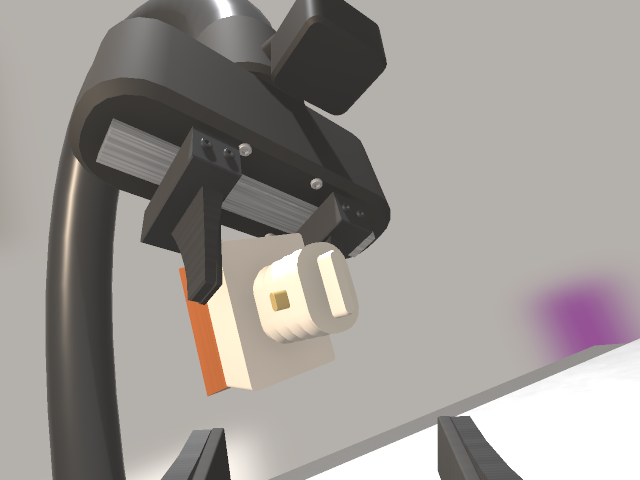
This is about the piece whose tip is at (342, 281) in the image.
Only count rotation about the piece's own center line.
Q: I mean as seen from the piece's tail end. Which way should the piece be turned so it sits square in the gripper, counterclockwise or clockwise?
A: Counterclockwise

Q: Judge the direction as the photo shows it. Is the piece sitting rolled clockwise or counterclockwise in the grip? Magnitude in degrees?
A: 24 degrees counterclockwise

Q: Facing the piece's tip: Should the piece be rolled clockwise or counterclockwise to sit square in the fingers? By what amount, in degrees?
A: 24 degrees clockwise
